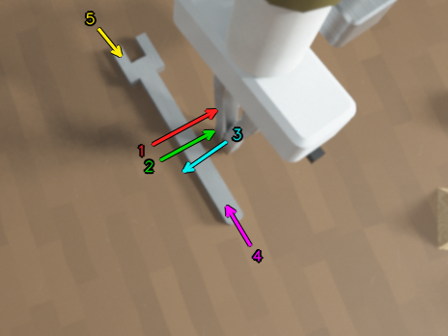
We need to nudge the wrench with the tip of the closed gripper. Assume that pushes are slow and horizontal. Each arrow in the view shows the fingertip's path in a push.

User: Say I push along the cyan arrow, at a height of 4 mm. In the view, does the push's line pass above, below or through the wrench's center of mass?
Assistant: Below it

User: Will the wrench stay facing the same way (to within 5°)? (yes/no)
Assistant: no
